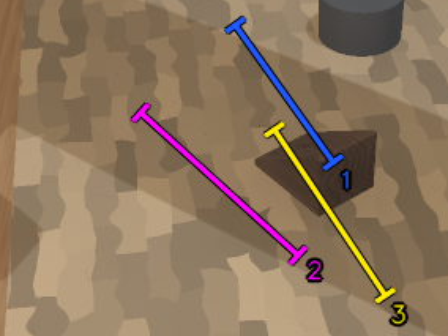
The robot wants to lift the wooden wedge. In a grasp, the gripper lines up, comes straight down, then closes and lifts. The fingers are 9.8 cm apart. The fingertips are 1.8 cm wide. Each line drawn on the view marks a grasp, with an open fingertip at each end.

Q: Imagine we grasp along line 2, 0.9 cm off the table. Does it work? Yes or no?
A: No
